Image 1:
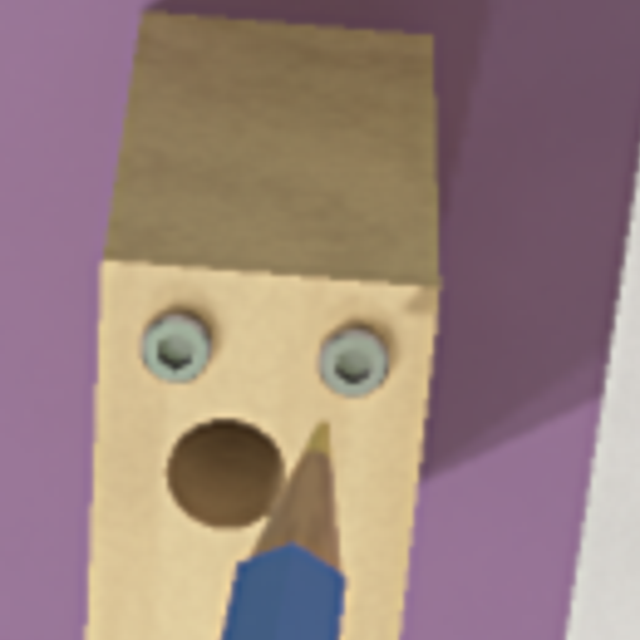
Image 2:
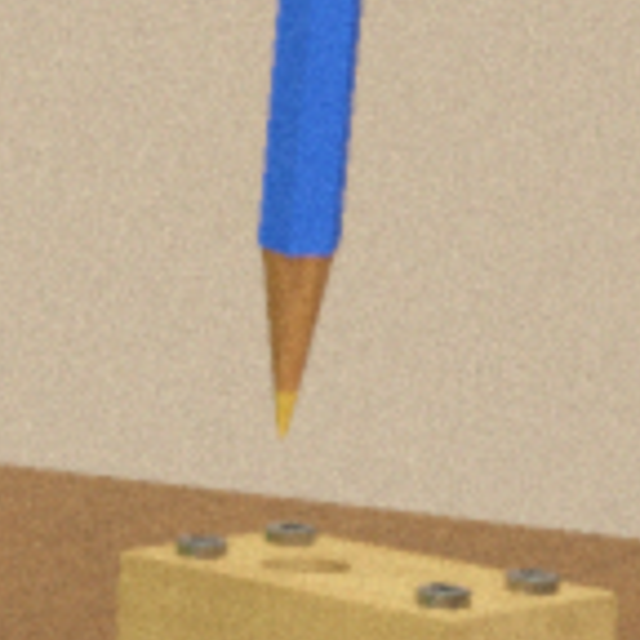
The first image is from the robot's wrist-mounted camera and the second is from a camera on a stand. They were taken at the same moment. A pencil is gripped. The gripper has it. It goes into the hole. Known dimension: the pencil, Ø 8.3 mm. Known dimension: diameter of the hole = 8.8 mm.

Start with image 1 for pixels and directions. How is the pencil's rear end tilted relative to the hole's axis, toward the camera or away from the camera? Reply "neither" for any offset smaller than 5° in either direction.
Away
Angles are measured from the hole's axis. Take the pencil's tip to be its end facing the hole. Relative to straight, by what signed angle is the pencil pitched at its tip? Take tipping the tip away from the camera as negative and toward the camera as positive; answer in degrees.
+8°
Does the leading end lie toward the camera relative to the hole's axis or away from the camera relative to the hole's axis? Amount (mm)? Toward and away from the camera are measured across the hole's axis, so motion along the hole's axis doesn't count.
Toward, 9.5 mm
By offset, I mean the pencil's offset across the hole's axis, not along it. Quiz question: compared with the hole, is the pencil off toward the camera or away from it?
Toward it
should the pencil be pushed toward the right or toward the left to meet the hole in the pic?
toward the left
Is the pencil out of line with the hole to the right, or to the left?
right
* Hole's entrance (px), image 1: (226, 474)
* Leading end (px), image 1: (322, 425)
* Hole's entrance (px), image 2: (306, 565)
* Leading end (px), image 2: (282, 436)
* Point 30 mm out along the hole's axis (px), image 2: (320, 249)
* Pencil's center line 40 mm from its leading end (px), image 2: (317, 30)
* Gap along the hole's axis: 10.6 mm
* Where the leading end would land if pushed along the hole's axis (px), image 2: (277, 544)
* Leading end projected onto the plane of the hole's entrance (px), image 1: (325, 356)
